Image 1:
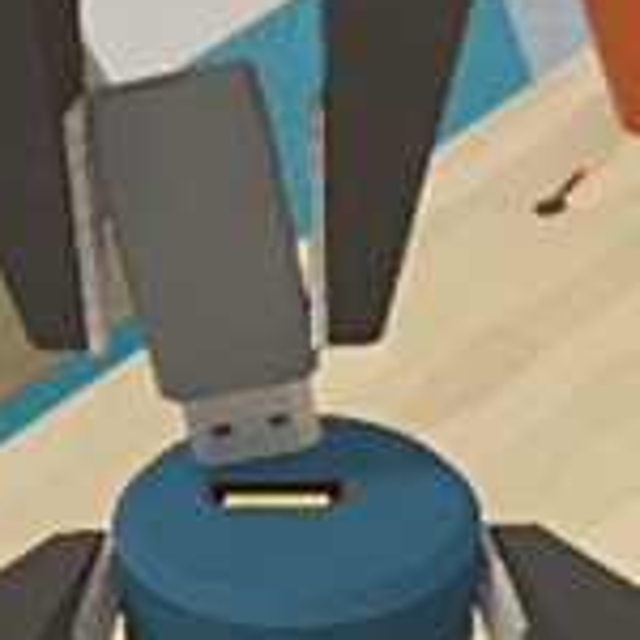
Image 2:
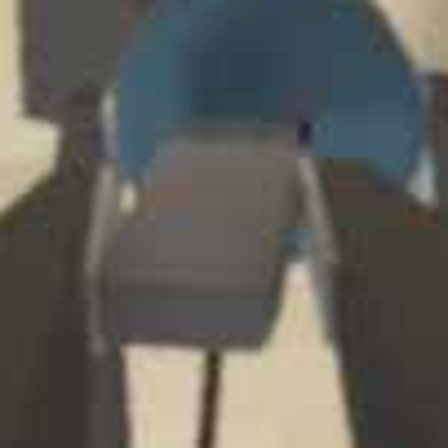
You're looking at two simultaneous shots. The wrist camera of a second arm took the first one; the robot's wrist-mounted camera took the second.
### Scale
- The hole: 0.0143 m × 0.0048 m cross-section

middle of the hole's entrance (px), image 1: (276, 494)
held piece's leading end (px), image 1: (258, 448)
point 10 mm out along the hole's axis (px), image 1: (273, 413)
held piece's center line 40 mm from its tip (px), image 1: (169, 84)
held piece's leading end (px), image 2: (240, 137)
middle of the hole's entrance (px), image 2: (254, 139)
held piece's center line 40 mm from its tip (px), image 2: (183, 314)
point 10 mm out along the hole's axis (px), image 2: (258, 173)
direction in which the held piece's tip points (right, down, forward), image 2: [0.17, -0.31, 0.94]
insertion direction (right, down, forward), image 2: [-0.01, -0.30, 0.95]
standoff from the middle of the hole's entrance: 4.4 mm
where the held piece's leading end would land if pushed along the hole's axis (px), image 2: (239, 123)
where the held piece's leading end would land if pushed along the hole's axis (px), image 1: (259, 483)

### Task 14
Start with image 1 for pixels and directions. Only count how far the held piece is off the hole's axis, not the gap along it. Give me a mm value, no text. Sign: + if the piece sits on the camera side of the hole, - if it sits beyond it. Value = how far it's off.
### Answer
-2.4

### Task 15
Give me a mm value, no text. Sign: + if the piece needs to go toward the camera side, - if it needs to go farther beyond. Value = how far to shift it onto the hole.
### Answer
2.4

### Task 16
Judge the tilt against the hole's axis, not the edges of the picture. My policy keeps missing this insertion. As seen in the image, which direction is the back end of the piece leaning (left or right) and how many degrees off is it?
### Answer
Left, 10 degrees

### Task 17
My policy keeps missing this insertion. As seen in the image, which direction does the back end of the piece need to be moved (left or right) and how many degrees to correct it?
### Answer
Right, 10 degrees

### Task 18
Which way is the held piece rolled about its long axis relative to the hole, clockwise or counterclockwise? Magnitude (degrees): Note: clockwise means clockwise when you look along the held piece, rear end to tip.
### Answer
0 deg

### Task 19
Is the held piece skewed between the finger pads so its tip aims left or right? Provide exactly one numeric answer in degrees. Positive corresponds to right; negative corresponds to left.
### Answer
10
